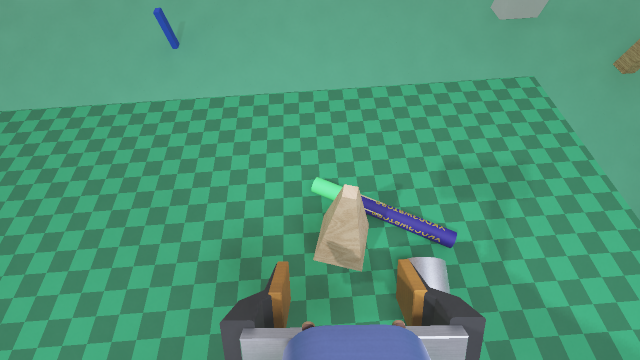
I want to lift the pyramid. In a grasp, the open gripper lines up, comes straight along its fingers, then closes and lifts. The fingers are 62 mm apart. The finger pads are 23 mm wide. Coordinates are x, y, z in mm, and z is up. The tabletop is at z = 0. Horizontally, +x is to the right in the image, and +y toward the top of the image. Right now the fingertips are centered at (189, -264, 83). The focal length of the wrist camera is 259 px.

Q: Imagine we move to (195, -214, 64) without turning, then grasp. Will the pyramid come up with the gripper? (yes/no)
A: yes

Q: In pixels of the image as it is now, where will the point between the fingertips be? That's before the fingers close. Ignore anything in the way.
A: (345, 212)

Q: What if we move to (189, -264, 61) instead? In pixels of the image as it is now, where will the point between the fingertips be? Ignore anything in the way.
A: (341, 285)

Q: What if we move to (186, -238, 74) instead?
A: (335, 241)

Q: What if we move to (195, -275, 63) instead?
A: (352, 305)

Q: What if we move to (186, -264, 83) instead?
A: (337, 279)

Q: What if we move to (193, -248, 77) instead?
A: (347, 255)

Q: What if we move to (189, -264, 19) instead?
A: (338, 293)

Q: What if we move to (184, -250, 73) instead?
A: (332, 260)

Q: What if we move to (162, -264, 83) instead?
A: (295, 280)
